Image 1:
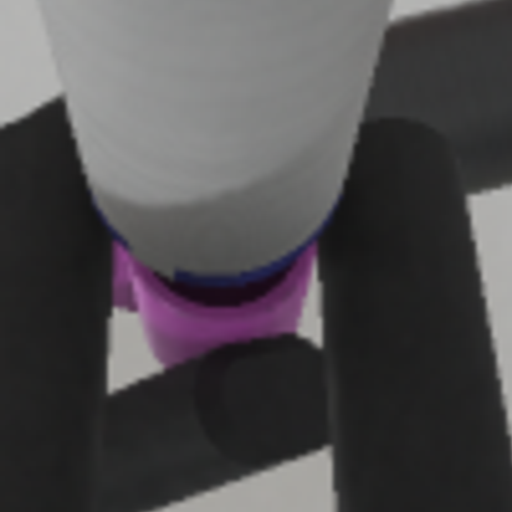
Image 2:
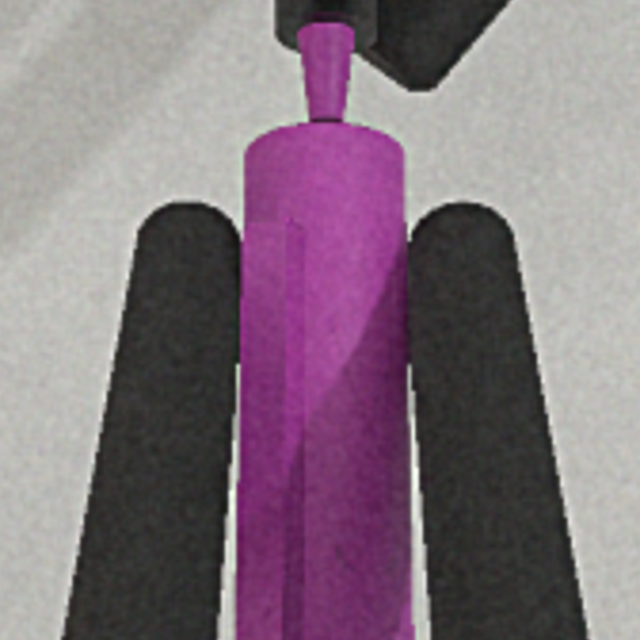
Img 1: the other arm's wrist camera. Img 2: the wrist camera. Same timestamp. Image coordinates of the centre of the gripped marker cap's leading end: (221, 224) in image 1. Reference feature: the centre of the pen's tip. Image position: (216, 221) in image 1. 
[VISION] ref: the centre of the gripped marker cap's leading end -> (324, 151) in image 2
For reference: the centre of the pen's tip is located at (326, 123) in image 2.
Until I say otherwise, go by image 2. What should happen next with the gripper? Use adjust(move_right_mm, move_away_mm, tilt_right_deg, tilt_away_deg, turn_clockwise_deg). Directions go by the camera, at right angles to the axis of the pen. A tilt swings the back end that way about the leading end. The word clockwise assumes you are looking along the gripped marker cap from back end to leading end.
adjust(0.1, -0.3, 0, 0, 0)
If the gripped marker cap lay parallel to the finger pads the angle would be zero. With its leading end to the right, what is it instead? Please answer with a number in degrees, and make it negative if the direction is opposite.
0
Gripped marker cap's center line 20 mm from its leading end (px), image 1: (220, 276)
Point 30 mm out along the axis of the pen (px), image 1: (216, 296)
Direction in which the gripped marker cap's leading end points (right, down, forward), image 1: [-0.01, -0.27, -0.96]
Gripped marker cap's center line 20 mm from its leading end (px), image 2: (324, 426)
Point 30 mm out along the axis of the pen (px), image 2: (326, 545)
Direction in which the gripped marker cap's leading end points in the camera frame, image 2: [0.02, -0.92, 0.40]
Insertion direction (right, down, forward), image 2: [0.02, -0.92, 0.40]
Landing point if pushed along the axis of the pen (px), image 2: (324, 125)
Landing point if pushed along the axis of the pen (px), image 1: (221, 218)
